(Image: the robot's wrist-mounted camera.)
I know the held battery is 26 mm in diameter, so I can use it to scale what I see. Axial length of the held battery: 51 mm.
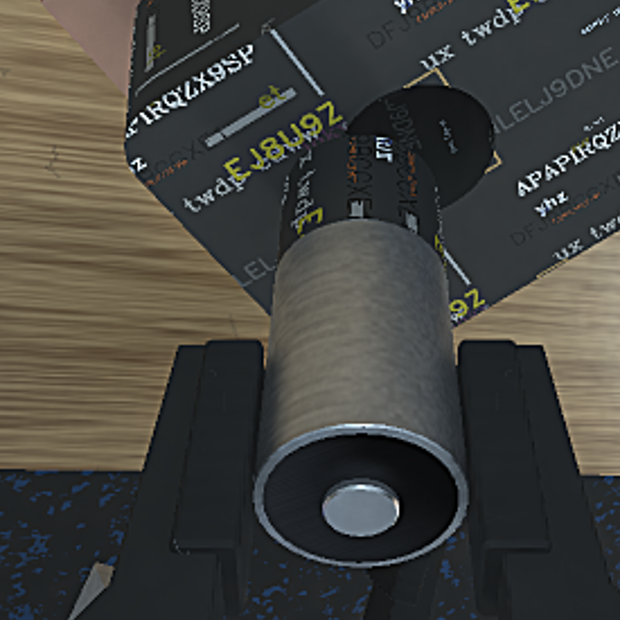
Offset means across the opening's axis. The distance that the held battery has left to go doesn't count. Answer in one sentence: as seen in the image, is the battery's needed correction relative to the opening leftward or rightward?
Its needed correction is rightward.
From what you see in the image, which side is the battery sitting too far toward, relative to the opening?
The left
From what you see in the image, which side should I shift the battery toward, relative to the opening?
The right
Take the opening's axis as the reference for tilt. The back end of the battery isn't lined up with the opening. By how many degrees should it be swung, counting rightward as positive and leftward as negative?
+10°
